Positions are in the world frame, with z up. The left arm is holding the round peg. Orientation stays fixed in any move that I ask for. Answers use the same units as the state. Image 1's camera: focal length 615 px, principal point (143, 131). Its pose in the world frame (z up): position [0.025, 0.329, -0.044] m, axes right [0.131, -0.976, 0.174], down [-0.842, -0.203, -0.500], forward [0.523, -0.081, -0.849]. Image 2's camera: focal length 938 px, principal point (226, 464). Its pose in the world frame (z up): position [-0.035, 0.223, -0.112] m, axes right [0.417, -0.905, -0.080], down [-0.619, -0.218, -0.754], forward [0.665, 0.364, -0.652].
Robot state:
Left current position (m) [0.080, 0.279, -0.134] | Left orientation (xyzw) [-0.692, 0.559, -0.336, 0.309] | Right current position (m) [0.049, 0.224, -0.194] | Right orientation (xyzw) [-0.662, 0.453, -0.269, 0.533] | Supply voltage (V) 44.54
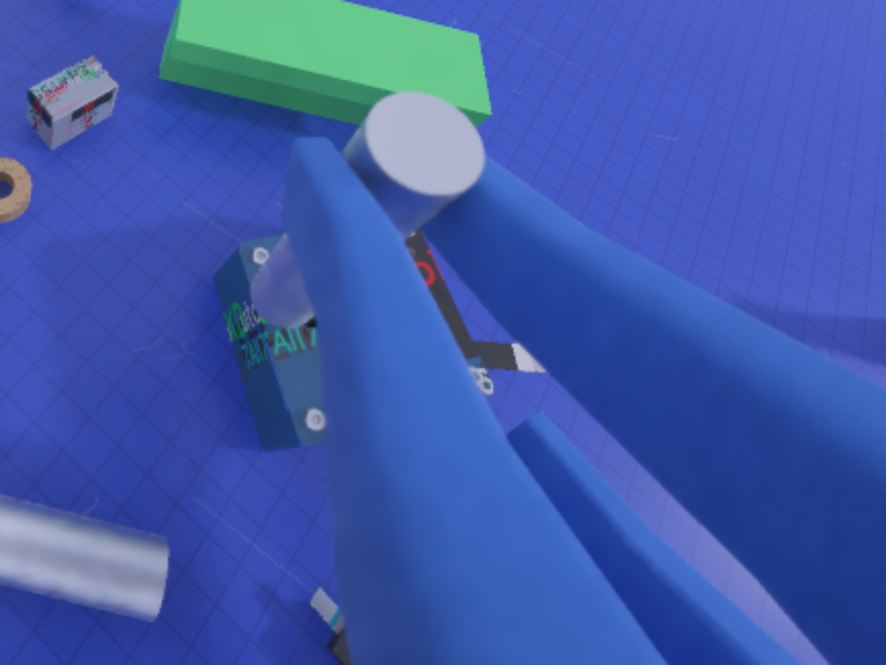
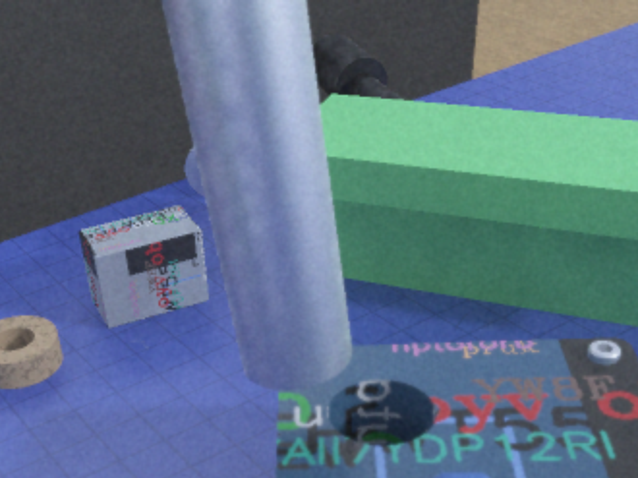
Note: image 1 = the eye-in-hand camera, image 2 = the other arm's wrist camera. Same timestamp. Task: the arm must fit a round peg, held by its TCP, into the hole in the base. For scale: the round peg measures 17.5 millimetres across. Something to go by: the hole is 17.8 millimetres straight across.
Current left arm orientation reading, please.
[-0.692, 0.559, -0.336, 0.309]
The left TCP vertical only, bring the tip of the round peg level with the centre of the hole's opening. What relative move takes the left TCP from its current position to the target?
[0.000, 0.000, -0.011]
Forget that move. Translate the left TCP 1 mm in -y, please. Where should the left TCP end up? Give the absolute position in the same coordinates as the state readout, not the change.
[0.080, 0.278, -0.134]
